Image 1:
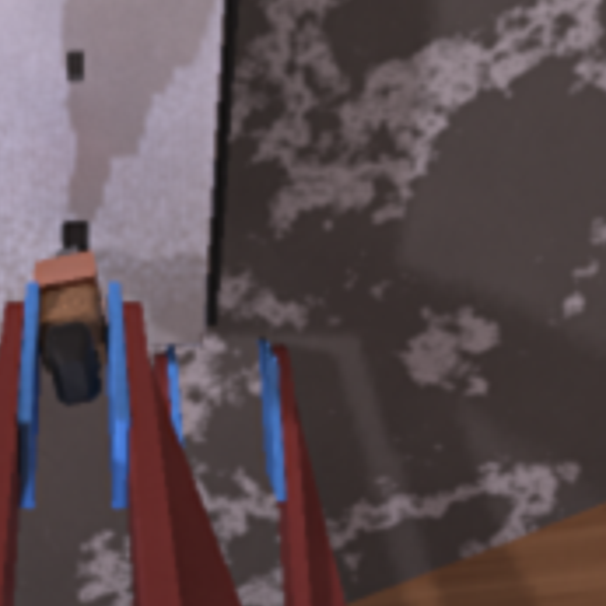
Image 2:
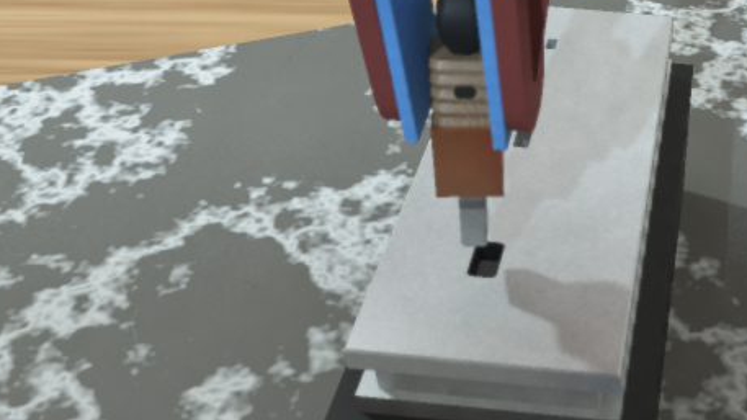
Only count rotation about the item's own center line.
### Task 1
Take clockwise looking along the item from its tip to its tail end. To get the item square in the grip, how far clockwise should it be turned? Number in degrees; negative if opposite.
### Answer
-11
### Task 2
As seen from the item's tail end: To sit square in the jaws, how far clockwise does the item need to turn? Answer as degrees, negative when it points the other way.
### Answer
11
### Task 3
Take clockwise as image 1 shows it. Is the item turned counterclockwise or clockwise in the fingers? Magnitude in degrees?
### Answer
Counterclockwise, 11 degrees
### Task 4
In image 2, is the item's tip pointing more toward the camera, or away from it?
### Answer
Away
